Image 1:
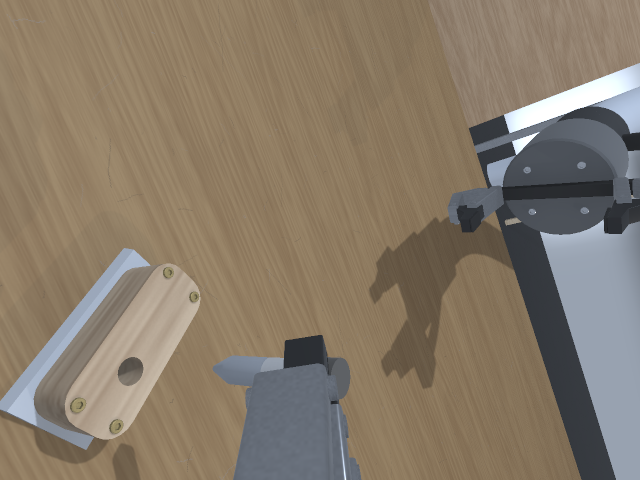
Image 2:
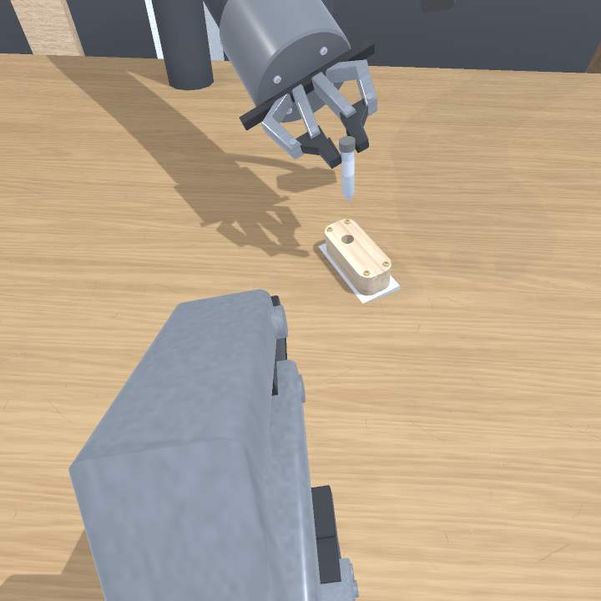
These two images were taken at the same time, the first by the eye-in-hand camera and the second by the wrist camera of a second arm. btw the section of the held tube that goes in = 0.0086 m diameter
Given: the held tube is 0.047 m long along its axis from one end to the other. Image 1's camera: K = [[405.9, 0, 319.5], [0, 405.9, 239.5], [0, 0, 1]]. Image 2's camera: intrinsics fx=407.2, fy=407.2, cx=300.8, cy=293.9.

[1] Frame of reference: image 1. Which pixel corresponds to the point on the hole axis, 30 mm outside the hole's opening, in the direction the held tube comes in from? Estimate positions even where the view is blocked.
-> (184, 376)

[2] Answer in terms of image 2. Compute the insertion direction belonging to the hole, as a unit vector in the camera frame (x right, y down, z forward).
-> [0.11, 0.62, 0.78]

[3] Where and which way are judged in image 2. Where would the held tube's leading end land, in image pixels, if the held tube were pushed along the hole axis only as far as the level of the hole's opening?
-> (349, 242)

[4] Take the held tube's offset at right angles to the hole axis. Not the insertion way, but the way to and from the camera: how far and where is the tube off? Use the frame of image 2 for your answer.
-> 3.5 mm too close to the camera

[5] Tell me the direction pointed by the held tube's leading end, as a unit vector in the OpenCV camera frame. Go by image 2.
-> [0.11, 0.62, 0.78]

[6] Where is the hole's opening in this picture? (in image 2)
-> (347, 239)

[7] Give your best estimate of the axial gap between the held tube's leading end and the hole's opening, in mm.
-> 41.8

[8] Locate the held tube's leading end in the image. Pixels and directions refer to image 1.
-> (215, 368)

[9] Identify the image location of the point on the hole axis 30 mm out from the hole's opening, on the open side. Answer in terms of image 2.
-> (346, 210)

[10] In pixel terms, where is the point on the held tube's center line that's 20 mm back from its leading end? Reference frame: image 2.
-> (347, 176)

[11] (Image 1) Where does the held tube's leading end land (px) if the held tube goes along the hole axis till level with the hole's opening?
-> (137, 362)

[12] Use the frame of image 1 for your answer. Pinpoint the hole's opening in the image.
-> (130, 371)

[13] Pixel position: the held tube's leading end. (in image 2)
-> (348, 200)

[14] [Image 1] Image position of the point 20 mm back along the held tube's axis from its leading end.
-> (262, 372)
